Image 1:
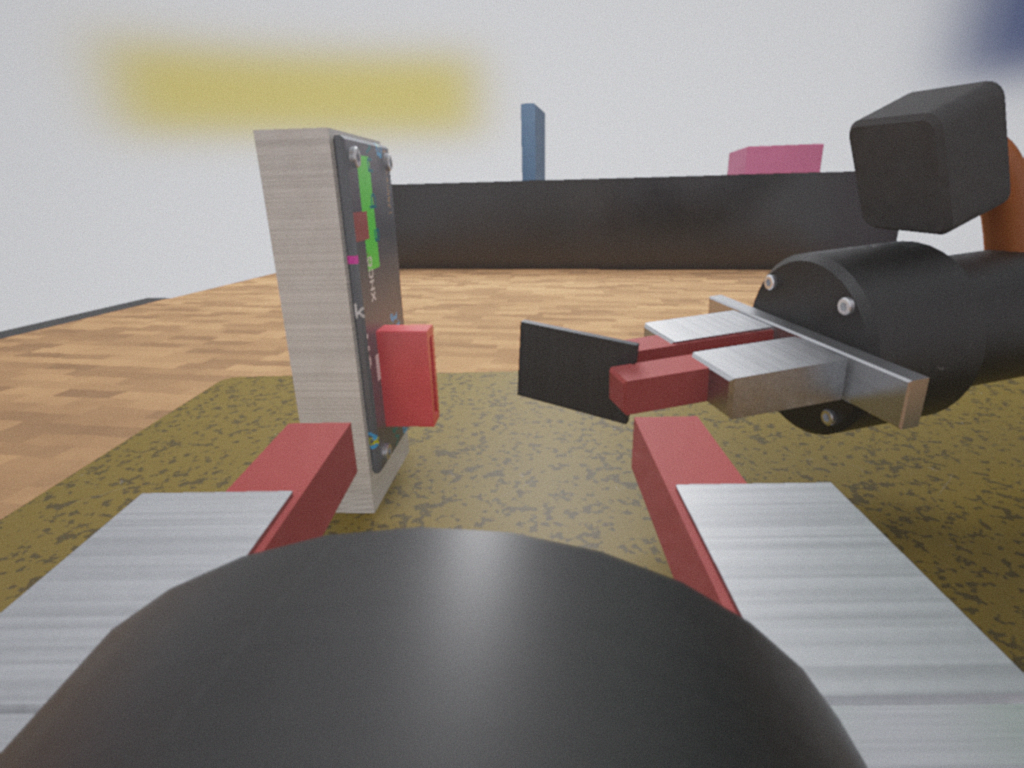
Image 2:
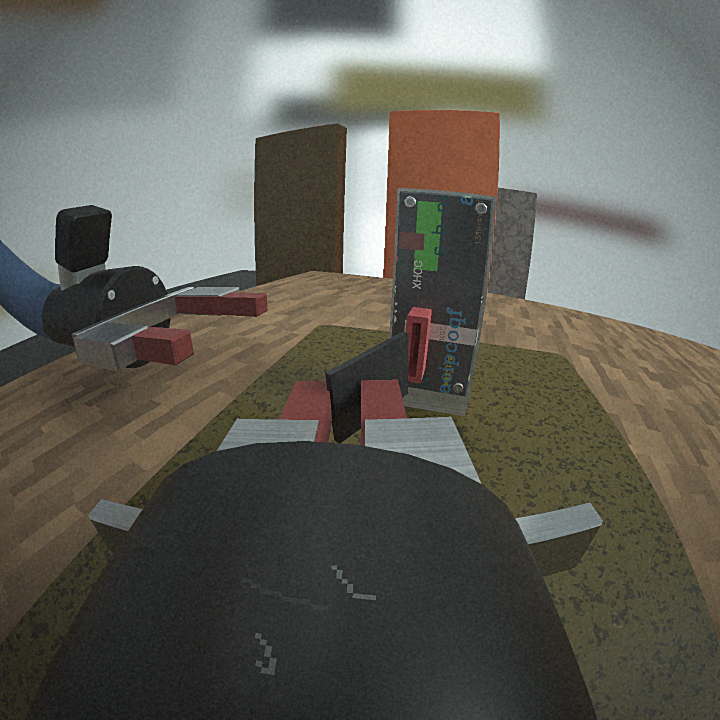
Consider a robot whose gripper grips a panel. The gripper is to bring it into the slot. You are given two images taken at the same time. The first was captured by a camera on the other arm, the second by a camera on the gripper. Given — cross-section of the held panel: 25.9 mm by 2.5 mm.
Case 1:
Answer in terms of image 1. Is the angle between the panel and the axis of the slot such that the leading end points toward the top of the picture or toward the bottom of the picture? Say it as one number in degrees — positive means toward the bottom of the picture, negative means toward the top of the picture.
-13
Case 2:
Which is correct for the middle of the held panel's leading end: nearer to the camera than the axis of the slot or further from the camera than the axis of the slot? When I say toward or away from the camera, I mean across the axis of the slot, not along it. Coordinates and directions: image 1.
nearer
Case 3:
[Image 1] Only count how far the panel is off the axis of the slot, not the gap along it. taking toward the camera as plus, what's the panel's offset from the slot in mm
+1.3 mm
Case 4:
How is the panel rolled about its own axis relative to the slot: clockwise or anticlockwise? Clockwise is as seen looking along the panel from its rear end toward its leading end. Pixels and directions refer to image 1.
anticlockwise
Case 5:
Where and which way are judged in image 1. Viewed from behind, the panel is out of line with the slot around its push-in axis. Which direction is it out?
Counterclockwise
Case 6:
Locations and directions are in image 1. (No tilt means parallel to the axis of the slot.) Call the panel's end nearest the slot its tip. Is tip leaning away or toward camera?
away
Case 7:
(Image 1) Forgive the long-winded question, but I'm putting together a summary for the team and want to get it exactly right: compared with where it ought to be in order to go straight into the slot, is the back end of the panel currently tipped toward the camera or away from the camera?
Toward
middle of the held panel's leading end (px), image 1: [520, 358]
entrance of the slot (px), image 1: [433, 376]
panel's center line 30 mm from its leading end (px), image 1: [605, 378]
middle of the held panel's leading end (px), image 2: [405, 363]
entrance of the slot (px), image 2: [414, 350]
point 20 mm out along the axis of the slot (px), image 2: [407, 367]
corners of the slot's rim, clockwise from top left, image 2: [412, 322], [421, 323], [415, 377], [407, 375]
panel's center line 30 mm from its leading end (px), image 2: [351, 398]
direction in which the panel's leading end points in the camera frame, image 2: [0.67, -0.37, 0.64]
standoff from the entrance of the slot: 29.4 mm
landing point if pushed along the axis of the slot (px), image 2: [416, 338]
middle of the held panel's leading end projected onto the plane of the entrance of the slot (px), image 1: [432, 358]
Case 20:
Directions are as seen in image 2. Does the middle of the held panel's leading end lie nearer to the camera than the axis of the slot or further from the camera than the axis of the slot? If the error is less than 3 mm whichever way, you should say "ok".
nearer
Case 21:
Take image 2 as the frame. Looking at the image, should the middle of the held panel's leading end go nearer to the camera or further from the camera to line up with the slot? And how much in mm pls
further, 6.0 mm
